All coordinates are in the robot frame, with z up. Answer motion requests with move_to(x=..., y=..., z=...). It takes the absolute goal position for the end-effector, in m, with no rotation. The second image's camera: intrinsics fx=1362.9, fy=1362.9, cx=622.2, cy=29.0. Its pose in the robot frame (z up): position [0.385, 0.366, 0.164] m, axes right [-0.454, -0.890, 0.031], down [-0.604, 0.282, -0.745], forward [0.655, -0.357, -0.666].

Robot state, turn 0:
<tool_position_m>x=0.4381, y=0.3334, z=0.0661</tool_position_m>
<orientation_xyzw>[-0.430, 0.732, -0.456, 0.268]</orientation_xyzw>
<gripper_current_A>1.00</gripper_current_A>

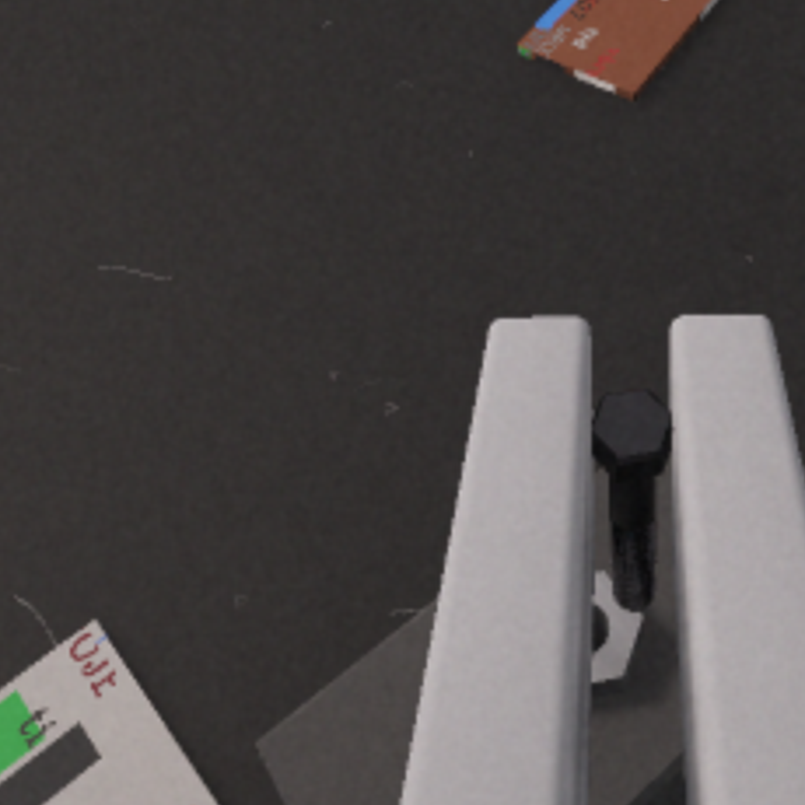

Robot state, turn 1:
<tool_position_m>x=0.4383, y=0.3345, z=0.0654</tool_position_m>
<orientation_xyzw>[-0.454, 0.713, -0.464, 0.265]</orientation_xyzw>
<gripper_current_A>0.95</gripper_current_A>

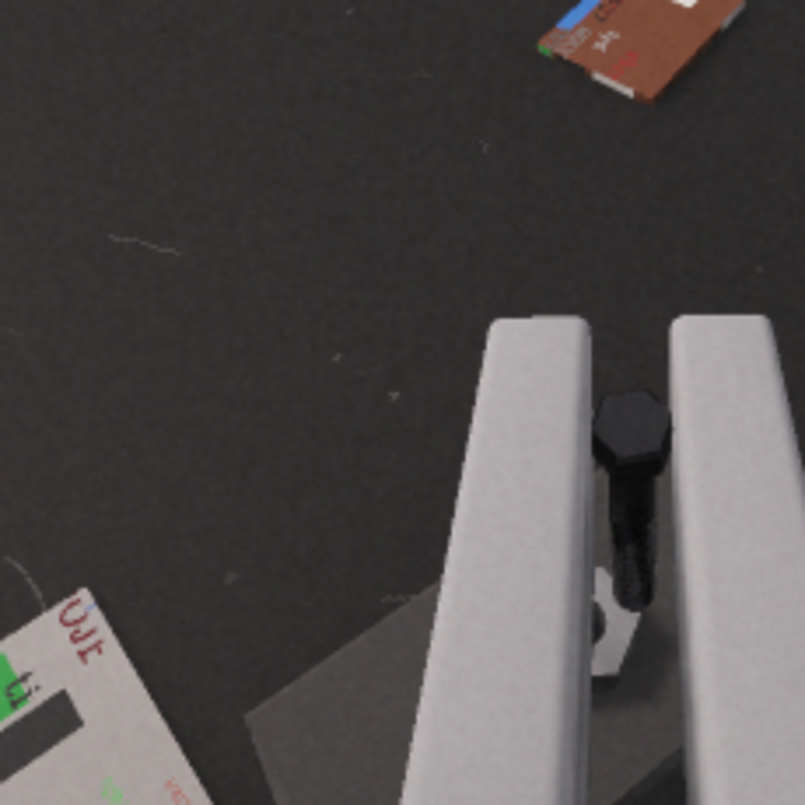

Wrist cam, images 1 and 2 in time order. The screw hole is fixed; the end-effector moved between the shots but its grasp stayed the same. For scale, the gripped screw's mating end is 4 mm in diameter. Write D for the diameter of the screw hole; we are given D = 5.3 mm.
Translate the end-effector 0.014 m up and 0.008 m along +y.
move_to(x=0.4383, y=0.3425, z=0.0794)
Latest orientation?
[-0.454, 0.713, -0.464, 0.265]
